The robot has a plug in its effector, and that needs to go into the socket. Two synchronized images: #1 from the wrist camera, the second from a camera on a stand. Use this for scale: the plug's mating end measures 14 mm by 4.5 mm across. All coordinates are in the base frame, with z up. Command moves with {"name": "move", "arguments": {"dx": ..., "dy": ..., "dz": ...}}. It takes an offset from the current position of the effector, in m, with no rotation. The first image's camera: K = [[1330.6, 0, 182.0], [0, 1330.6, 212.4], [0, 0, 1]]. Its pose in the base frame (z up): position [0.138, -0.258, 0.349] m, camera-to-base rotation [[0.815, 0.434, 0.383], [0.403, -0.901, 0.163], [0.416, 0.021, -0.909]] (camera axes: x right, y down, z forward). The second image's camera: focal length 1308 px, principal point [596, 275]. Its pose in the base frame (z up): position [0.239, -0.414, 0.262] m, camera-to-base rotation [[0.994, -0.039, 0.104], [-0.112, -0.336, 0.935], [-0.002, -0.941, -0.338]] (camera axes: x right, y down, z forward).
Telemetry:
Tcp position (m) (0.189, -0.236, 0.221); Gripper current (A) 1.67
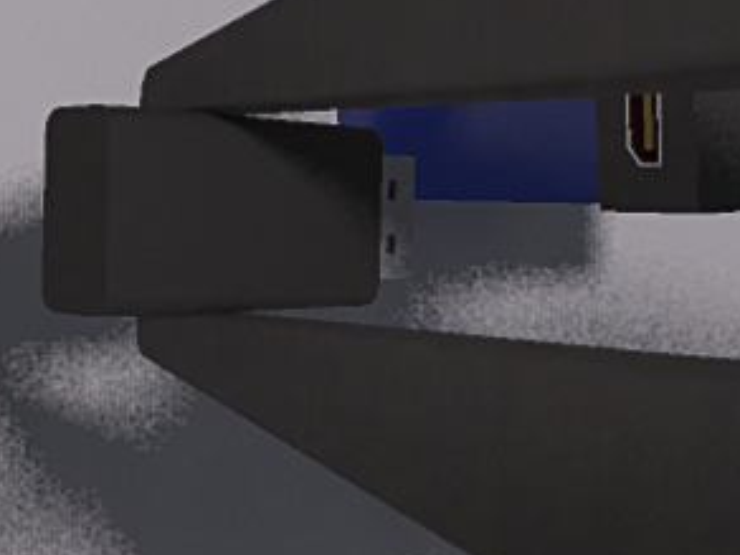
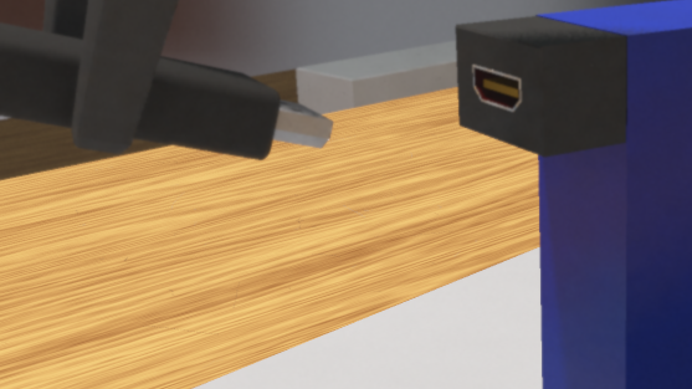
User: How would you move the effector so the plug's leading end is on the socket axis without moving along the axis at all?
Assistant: {"name": "move", "arguments": {"dx": -0.006, "dy": 0.010, "dz": -0.001}}
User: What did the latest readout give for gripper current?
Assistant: 1.67 A
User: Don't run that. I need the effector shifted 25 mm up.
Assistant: {"name": "move", "arguments": {"dx": 0.000, "dy": 0.000, "dz": 0.025}}
